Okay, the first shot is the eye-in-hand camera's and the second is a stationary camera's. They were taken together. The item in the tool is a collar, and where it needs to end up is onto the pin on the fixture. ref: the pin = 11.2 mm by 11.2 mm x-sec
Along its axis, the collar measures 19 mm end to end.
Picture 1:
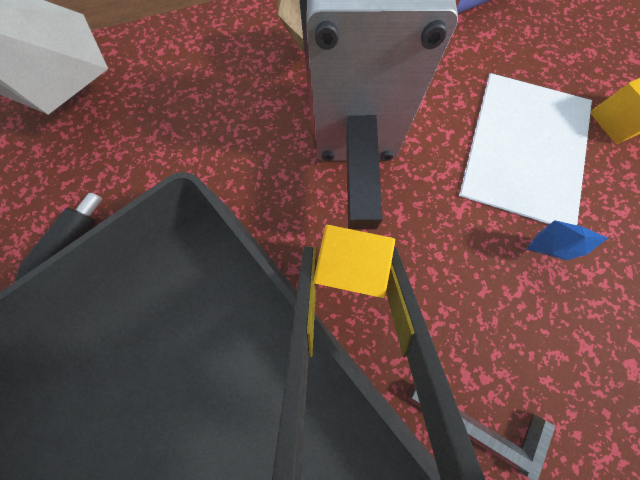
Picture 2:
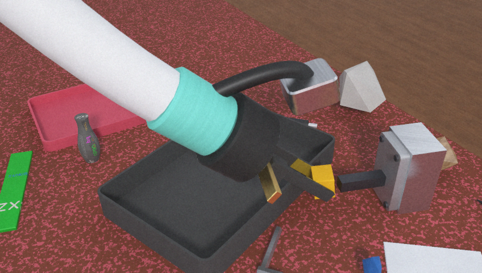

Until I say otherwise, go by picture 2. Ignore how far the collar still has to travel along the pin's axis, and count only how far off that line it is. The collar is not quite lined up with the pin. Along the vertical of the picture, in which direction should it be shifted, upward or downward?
Downward
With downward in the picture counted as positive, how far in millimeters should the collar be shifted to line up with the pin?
+3.9 mm
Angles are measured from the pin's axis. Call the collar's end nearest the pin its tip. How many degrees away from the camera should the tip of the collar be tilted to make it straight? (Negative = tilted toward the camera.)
14°
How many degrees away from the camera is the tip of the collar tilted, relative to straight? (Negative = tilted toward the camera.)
-14°
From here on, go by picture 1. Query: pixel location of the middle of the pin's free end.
[364, 224]
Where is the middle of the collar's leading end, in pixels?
[356, 236]
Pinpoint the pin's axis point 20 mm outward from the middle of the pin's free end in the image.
[366, 279]
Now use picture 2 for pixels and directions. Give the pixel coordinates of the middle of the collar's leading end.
[333, 180]
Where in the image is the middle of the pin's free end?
[339, 184]
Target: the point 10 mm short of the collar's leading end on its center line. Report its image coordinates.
[322, 181]
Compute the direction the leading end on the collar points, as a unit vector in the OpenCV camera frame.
[0.99, -0.11, -0.10]
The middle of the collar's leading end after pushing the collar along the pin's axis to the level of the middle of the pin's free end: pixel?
[338, 179]
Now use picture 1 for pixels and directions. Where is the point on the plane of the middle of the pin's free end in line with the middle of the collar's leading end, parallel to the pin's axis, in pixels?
[356, 222]
